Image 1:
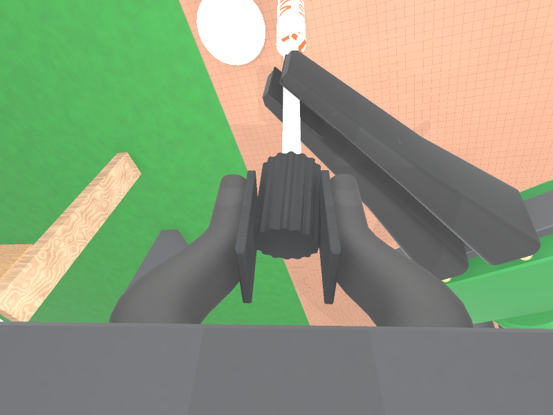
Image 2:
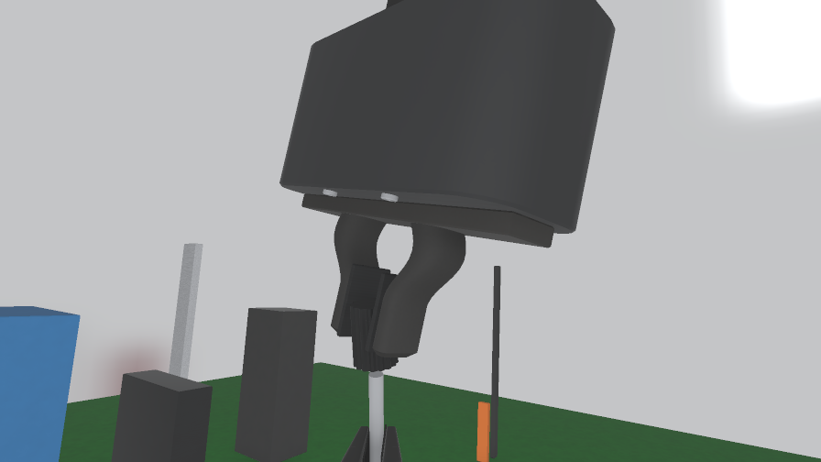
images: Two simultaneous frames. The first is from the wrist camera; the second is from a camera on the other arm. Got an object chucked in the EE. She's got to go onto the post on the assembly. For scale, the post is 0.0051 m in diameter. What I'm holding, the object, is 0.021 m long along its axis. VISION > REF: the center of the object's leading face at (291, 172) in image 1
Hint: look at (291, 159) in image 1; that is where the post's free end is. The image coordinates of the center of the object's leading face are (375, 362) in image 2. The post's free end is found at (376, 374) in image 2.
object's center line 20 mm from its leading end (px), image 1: (285, 240)
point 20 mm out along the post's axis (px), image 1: (292, 224)
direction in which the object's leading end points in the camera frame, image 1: [0.09, -0.84, 0.54]
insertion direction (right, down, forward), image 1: [0.02, -0.84, 0.54]
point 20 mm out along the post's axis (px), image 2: (375, 319)
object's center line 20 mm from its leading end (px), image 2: (372, 306)
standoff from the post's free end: 0.0042 m
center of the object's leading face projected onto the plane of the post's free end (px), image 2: (376, 374)
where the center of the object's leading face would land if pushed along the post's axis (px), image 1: (291, 159)
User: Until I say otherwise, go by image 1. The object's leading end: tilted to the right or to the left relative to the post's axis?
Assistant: right
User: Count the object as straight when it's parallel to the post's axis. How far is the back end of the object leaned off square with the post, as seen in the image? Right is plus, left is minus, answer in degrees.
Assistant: -4°
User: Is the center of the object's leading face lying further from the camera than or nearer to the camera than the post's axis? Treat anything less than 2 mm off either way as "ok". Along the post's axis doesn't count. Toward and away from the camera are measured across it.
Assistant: ok
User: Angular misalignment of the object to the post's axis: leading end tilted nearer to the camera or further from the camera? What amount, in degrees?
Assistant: 0°
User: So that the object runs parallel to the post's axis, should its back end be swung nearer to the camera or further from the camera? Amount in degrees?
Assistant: 0°
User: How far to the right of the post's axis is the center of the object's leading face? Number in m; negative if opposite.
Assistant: 0.0000
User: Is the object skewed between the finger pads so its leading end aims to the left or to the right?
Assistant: right
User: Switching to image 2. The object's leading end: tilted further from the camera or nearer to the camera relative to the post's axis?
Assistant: nearer
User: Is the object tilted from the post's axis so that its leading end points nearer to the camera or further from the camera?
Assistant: nearer
